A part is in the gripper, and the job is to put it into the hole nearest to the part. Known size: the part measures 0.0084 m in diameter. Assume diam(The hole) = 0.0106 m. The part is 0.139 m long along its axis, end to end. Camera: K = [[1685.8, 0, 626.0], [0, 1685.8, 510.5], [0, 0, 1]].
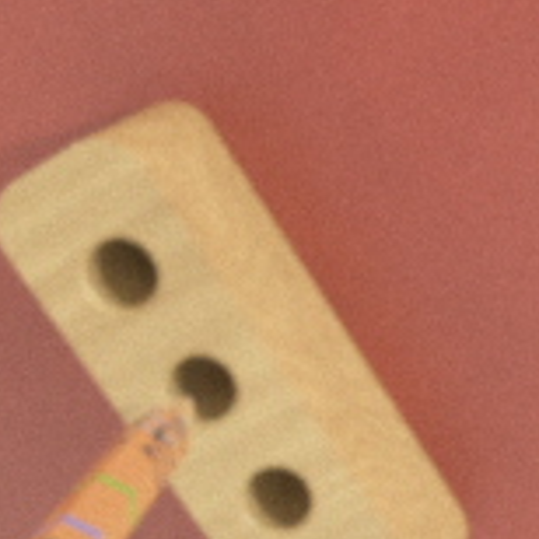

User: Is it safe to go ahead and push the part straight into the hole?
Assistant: Yes. It's lined up and straight, so slide it straight in.
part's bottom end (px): [191, 396]
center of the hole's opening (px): [200, 390]
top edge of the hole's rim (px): [197, 356]
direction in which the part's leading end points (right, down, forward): [-0.01, -0.35, 0.94]
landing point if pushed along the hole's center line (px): [200, 386]
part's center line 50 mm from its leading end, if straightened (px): [94, 518]
